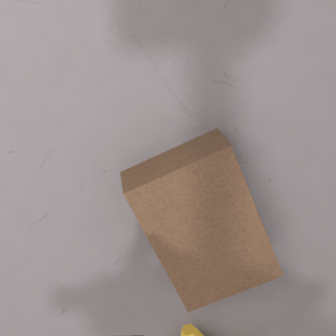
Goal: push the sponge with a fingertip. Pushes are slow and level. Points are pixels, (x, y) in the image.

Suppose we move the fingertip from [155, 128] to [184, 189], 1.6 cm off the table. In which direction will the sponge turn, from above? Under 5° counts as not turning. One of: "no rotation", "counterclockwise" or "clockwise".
no rotation
